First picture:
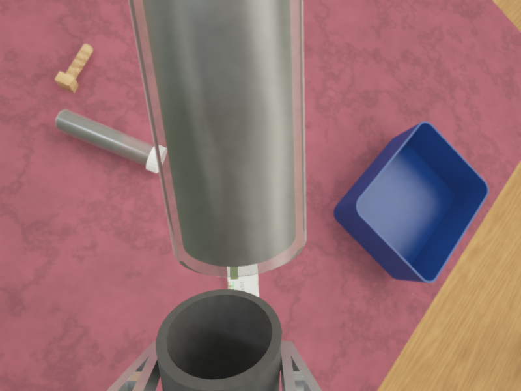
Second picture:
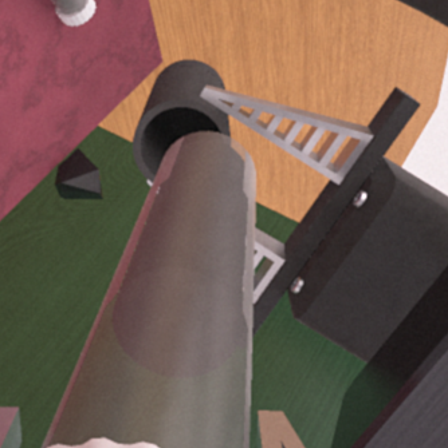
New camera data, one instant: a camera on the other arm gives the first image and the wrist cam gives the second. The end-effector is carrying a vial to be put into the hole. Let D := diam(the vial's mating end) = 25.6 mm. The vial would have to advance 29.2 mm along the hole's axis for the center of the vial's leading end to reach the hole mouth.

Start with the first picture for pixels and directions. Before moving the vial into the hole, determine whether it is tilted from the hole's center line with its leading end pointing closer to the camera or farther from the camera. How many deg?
closer, 3.5°
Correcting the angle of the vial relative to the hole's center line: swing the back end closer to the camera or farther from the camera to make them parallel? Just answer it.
closer
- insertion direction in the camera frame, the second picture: [0.02, -0.26, 0.96]
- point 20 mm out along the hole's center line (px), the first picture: (216, 263)
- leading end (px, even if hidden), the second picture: (208, 175)
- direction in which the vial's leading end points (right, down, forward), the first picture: [0.06, 0.94, 0.33]
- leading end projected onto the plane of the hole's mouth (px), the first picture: (242, 350)
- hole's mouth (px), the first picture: (220, 330)
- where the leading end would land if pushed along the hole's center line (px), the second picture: (208, 141)
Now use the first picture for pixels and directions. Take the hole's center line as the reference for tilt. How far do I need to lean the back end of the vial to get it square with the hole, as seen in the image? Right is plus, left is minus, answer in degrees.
3.7°
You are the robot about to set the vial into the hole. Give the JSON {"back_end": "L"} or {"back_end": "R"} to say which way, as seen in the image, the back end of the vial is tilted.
{"back_end": "L"}
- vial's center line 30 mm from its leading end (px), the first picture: (225, 79)
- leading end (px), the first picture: (240, 242)
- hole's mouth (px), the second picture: (182, 147)
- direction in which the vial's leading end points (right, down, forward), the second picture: [0.10, -0.29, 0.95]
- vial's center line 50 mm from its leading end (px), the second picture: (185, 279)
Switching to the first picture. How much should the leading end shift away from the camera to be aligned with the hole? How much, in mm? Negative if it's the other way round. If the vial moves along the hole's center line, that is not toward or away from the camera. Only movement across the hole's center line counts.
7
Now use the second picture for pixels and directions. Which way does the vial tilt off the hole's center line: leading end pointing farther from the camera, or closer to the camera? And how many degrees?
closer, 2.2°
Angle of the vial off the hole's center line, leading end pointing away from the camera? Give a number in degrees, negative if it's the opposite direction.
-2.2
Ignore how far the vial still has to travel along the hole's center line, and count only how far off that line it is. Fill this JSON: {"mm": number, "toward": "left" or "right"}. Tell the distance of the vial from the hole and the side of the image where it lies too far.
{"mm": 8, "toward": "right"}
